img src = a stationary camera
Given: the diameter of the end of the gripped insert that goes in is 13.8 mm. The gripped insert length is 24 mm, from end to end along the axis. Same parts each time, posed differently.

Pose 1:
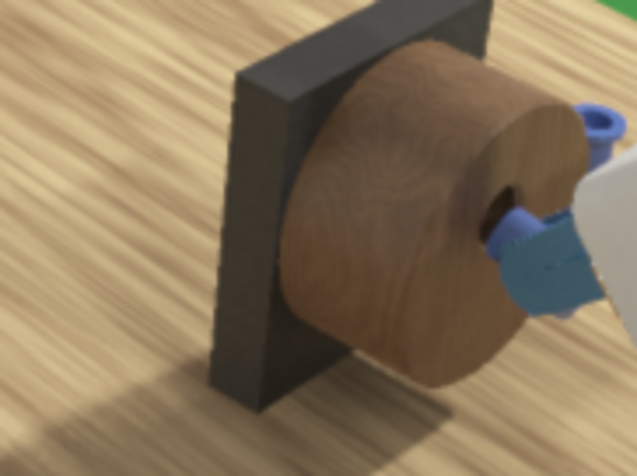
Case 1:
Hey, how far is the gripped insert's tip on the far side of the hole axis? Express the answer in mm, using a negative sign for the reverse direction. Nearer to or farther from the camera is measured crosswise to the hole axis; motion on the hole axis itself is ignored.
0.4

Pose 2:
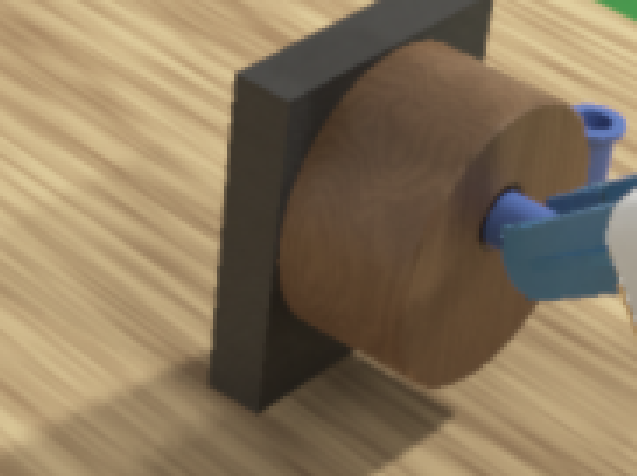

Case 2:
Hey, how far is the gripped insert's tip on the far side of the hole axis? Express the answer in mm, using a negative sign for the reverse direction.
0.0

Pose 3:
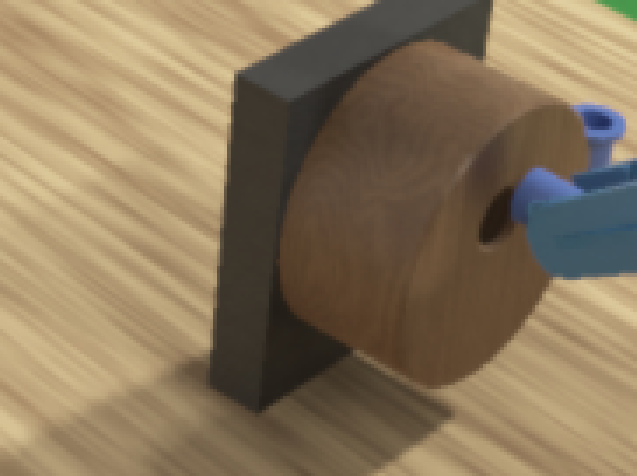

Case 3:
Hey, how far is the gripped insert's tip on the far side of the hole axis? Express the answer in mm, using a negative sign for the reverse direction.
-1.6

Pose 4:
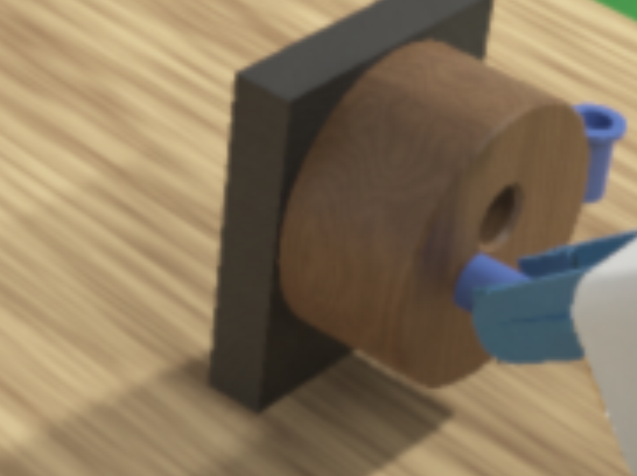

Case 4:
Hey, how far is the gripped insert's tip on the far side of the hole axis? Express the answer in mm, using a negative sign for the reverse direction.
-2.8
